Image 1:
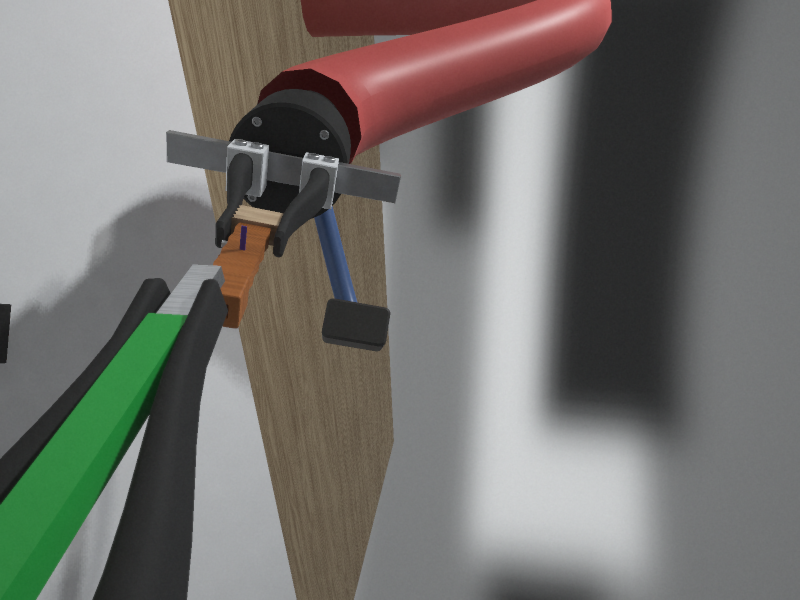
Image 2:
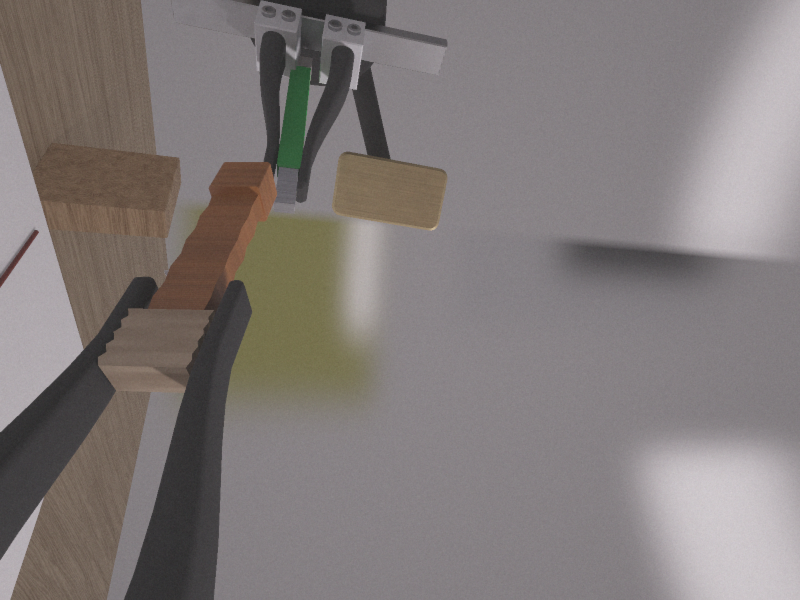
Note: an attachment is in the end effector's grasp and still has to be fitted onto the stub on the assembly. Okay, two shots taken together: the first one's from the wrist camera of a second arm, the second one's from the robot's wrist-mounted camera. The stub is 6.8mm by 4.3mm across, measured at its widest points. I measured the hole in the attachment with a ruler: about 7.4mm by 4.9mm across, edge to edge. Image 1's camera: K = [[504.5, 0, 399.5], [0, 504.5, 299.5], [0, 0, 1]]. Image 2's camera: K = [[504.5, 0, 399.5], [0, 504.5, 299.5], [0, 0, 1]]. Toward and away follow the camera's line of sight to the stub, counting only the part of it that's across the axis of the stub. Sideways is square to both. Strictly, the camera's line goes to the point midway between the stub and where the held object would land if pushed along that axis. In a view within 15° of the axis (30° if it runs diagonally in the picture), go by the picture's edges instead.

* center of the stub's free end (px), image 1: [209, 272]
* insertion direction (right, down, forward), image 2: [-0.05, -0.80, 0.60]

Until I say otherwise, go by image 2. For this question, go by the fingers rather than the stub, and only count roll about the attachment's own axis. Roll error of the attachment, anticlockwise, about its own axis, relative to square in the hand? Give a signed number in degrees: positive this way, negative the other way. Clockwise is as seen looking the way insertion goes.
1
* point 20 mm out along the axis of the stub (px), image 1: [238, 230]

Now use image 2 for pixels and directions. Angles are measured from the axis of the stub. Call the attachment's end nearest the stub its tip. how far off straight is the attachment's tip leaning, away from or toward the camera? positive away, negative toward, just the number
+6°

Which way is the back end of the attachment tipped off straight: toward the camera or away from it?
The back end is tipped toward the camera.
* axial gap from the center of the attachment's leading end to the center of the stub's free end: 13.1 mm
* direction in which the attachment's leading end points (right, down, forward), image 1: [0.05, 0.50, -0.86]
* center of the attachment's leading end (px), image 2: [251, 178]
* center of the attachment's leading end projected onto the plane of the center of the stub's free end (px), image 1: [196, 340]
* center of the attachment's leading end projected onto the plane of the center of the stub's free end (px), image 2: [256, 150]
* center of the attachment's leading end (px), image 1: [214, 309]
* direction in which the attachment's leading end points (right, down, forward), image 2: [0.06, -0.70, 0.71]

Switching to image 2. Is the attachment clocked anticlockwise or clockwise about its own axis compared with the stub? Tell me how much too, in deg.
anticlockwise, 13°
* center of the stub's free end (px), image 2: [284, 208]
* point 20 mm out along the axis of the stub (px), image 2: [279, 251]
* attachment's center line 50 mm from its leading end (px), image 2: [190, 299]

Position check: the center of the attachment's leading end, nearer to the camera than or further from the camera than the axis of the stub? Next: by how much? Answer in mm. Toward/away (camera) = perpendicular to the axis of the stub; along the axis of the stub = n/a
nearer, 21.0 mm

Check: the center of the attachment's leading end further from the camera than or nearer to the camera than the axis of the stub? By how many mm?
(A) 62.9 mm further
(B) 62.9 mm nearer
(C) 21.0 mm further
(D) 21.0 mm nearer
D
